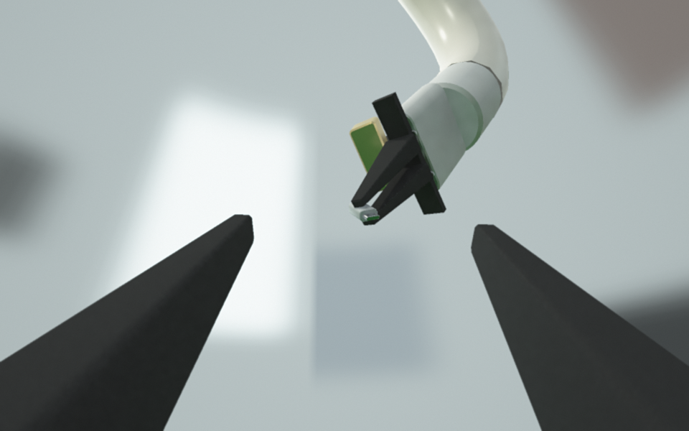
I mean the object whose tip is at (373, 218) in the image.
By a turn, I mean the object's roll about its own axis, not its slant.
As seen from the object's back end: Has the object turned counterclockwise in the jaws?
Yes
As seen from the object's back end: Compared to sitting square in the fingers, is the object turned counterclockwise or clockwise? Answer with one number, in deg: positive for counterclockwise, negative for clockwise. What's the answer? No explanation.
24
